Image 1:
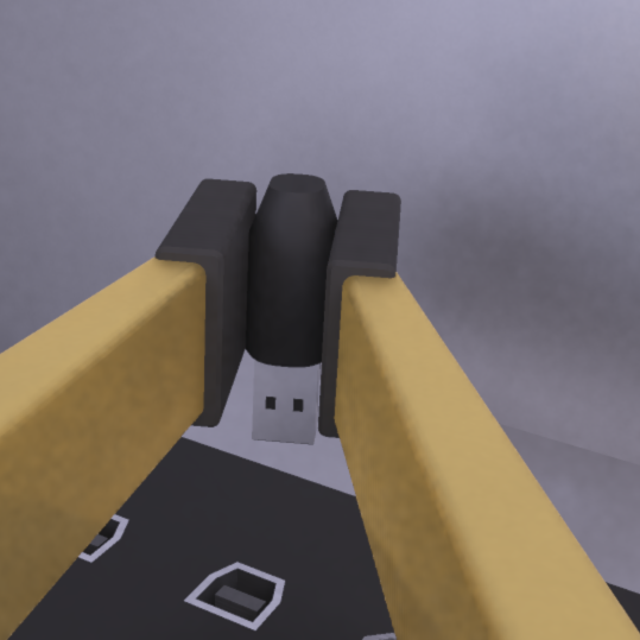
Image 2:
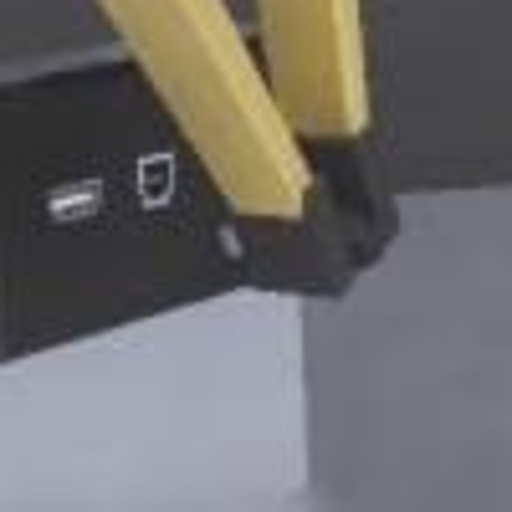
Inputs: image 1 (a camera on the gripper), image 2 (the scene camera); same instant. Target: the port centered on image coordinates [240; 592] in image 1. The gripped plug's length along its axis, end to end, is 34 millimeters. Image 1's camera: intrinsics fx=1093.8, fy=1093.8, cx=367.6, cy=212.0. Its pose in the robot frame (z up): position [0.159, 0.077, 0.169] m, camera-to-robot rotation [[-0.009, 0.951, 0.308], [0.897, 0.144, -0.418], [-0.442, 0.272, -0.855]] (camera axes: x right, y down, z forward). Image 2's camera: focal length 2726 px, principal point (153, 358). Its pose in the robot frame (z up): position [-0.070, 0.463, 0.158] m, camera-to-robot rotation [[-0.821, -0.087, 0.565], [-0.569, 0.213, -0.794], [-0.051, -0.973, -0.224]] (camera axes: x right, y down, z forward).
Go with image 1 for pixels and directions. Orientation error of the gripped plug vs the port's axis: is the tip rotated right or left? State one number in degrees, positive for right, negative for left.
0
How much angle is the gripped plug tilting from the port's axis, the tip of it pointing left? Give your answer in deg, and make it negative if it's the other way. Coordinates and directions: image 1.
0
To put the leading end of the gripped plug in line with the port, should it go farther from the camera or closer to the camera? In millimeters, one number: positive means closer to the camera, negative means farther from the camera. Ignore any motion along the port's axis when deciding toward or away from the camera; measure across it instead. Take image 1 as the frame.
8.1
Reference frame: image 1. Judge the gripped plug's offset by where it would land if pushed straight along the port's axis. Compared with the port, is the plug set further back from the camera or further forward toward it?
Further back
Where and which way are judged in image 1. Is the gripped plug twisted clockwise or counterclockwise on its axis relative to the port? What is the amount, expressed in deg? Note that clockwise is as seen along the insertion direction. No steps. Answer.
counterclockwise, 23°
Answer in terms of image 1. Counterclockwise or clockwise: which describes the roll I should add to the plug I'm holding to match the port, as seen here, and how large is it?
Clockwise, 23°.
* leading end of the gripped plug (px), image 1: (286, 428)
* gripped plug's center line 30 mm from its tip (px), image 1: (295, 213)
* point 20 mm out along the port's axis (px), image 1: (244, 459)
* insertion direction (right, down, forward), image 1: [-0.06, 0.94, 0.33]
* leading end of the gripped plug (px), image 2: (233, 233)
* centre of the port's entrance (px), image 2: (155, 180)
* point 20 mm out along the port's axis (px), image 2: (233, 186)
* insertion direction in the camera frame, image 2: [-0.78, -0.10, 0.61]
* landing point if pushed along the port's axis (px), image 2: (157, 226)
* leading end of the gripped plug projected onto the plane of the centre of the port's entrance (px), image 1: (280, 554)
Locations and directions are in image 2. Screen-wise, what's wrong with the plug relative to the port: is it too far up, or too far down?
It's too far down on the screen.
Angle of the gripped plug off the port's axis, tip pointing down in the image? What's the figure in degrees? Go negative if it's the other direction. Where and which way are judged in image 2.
0
